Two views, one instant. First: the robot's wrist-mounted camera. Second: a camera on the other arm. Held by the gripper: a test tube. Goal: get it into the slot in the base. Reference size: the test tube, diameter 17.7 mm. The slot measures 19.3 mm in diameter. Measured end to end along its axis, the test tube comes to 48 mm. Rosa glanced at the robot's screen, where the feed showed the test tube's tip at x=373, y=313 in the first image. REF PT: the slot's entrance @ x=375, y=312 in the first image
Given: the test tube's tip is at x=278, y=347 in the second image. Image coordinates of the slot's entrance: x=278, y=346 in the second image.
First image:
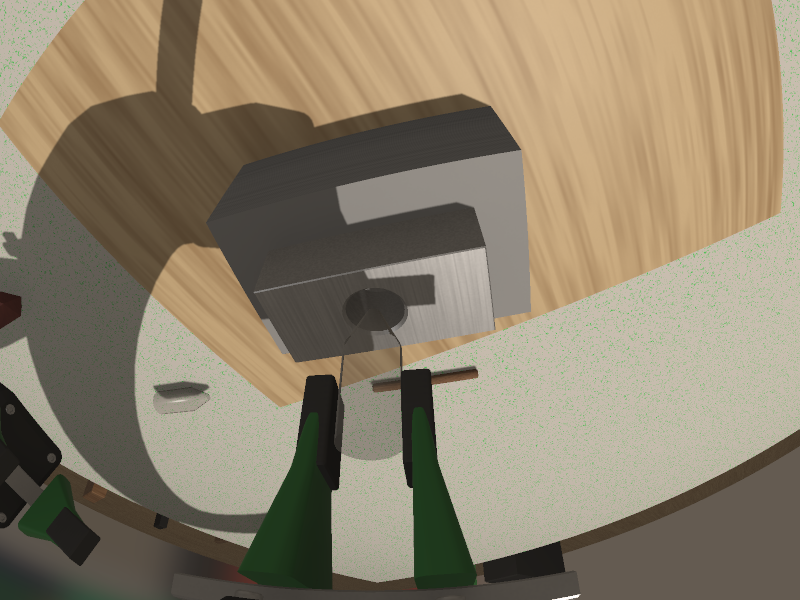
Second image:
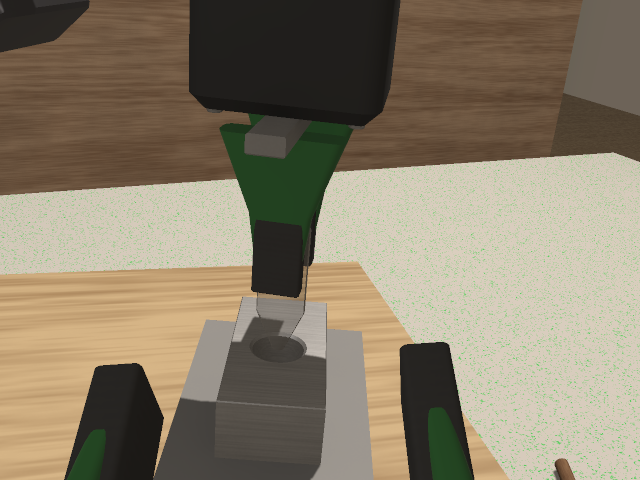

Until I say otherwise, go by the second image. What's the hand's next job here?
It's lined up and straight, so slide it straight in.
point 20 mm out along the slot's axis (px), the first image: x=373, y=360
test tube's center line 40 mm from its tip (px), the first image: x=370, y=418
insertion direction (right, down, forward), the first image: [-0.02, -0.67, 0.74]
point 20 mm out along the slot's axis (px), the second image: x=281, y=299
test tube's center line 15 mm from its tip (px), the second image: x=280, y=311
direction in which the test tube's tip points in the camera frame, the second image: [-0.08, 0.92, 0.38]
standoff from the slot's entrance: 0.2 mm
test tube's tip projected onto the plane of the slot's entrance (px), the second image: x=278, y=347
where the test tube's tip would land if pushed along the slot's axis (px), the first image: x=373, y=312
